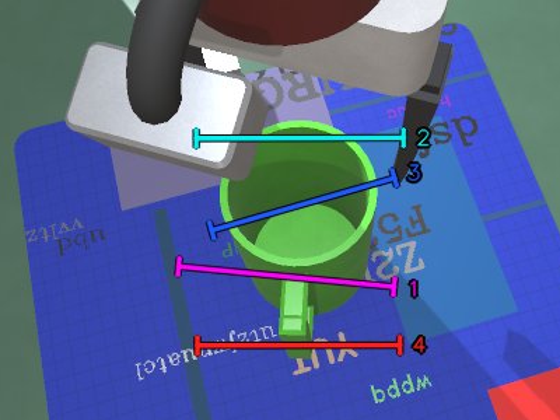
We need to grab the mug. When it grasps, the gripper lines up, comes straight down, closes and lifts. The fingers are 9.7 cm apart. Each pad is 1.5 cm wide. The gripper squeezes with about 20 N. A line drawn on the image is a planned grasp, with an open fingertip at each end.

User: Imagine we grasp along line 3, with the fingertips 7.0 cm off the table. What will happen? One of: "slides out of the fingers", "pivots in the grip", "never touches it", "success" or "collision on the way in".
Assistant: success
